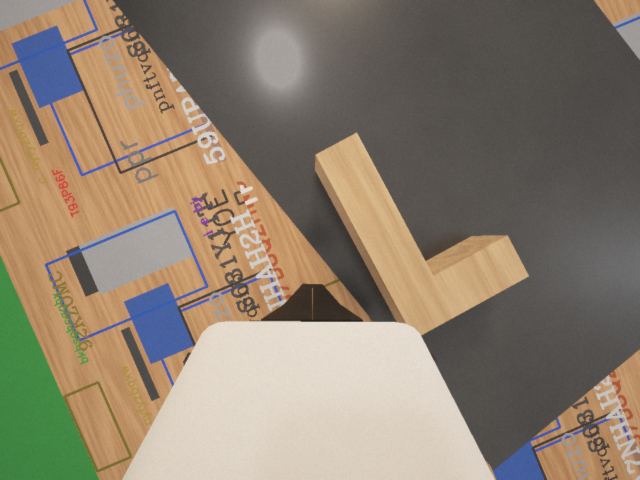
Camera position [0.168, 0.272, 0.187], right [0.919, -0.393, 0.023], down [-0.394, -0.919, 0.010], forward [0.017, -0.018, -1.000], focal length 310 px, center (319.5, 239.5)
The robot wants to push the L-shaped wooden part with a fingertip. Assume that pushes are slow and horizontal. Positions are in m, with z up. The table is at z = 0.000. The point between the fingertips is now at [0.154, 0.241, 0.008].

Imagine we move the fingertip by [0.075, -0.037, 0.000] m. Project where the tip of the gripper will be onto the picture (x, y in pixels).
[455, 303]

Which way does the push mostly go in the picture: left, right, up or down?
right

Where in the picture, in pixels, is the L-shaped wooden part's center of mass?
[403, 246]

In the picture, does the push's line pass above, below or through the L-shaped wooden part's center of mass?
Below it

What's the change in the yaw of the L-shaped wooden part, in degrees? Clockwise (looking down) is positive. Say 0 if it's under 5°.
-33

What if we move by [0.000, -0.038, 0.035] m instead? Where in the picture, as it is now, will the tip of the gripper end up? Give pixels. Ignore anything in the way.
[344, 385]

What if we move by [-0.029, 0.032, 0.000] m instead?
[243, 265]

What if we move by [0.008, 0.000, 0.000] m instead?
[325, 290]
